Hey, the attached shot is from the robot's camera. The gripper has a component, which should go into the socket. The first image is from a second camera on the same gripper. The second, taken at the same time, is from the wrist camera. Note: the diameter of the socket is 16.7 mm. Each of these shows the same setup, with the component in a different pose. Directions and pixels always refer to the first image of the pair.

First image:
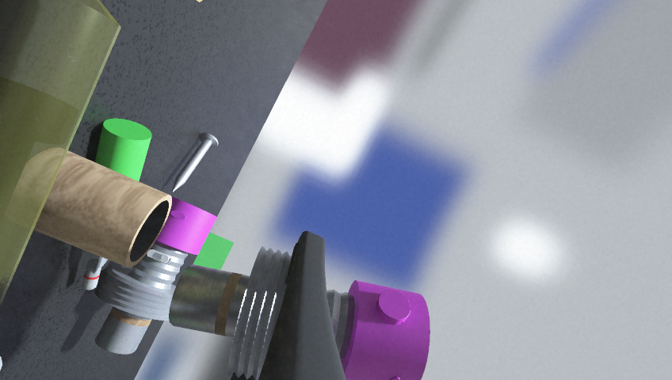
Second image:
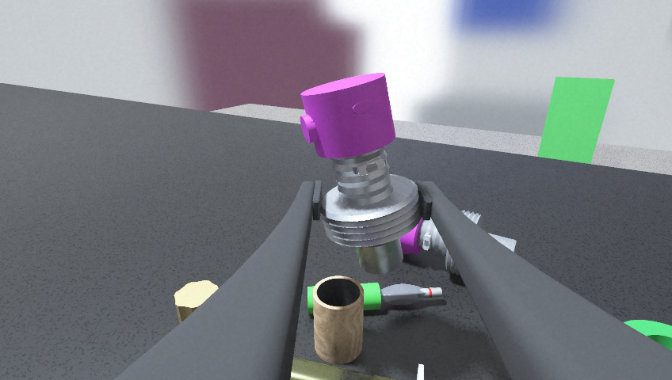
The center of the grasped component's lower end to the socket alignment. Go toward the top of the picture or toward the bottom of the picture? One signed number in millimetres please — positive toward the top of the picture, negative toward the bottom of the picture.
12
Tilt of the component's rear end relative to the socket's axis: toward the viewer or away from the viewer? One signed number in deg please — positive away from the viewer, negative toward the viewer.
-8
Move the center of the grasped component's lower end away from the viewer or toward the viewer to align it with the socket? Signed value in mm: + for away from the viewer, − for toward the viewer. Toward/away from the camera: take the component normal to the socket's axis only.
-11
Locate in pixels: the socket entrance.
[150, 230]
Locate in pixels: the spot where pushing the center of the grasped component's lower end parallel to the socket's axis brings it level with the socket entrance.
[136, 276]

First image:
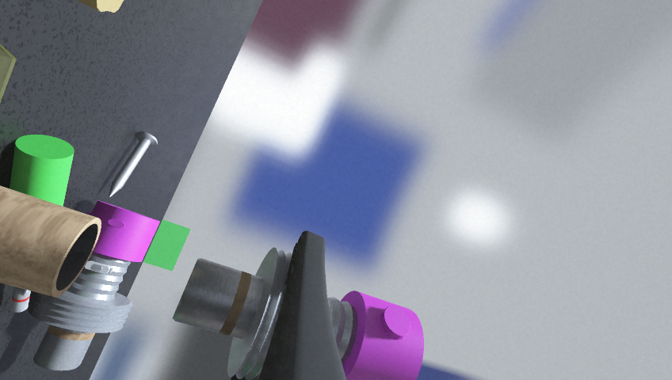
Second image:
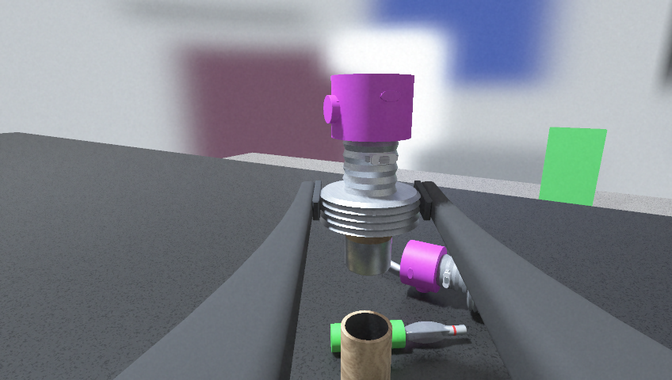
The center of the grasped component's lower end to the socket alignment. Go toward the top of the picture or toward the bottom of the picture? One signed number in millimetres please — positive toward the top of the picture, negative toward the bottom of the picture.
0
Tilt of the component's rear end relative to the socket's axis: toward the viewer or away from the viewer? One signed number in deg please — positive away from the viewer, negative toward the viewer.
0
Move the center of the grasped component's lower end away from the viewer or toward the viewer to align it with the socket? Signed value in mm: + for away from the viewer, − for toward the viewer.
0
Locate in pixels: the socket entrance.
[78, 256]
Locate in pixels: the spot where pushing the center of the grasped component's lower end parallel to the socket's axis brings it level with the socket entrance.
[78, 255]

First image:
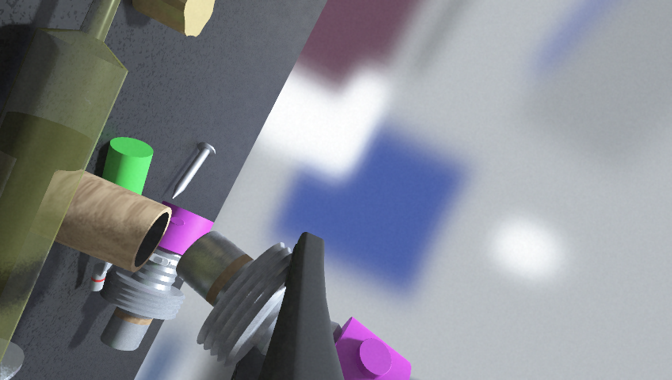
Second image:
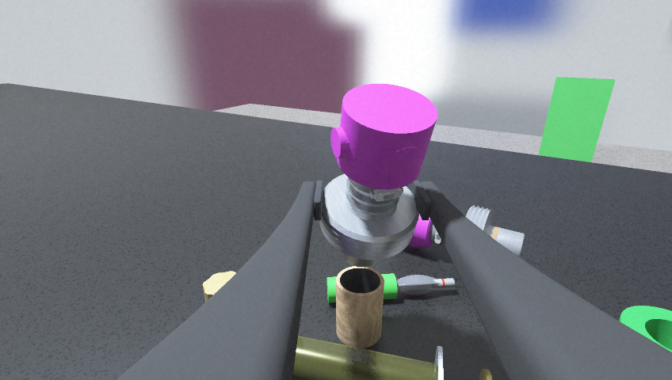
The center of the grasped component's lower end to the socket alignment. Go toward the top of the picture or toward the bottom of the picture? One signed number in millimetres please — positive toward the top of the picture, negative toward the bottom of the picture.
-1
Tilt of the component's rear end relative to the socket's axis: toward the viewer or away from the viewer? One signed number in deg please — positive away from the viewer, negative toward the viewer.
-14
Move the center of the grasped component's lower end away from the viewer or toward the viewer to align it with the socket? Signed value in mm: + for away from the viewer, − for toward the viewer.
-2
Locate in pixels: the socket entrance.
[152, 239]
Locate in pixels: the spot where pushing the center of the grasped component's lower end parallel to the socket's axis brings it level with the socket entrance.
[156, 235]

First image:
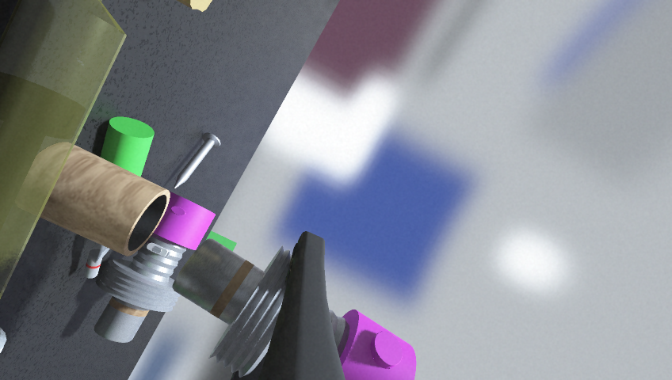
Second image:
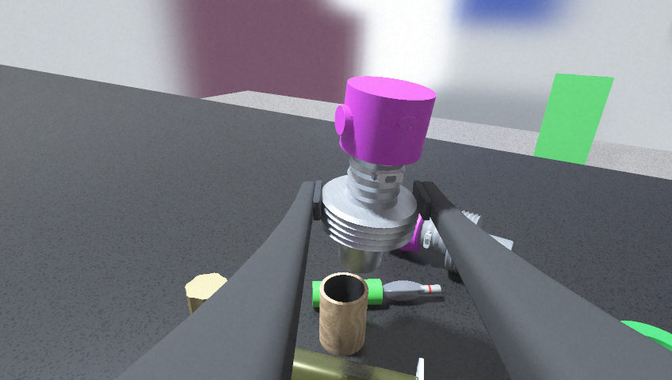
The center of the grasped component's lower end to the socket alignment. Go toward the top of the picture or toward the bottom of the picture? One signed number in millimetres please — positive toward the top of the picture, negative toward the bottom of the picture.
5
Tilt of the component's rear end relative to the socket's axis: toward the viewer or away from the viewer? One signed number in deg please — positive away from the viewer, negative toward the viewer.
-1
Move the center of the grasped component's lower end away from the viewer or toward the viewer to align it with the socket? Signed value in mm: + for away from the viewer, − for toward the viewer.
-2
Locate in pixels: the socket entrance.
[148, 222]
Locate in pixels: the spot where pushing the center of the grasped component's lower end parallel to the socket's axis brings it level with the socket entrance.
[140, 239]
